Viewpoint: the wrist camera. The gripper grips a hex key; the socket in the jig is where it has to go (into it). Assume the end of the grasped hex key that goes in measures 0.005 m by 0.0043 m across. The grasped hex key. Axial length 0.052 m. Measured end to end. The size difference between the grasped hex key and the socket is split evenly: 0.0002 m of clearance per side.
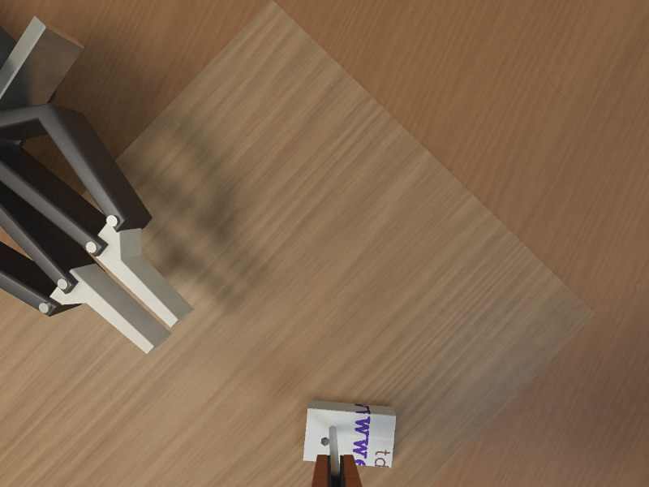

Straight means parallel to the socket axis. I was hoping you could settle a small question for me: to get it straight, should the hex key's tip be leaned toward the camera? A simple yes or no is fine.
Yes
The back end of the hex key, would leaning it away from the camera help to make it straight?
Yes
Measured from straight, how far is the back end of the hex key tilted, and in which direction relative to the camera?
3°, toward the camera
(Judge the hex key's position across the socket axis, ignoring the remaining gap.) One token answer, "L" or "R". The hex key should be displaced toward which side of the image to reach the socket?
L
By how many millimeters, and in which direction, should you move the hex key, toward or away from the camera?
7.1 mm away from the camera
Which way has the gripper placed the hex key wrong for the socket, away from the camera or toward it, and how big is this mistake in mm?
Toward the camera, 7.1 mm.
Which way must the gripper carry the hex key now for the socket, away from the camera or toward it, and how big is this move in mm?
Away from the camera, 7.1 mm.
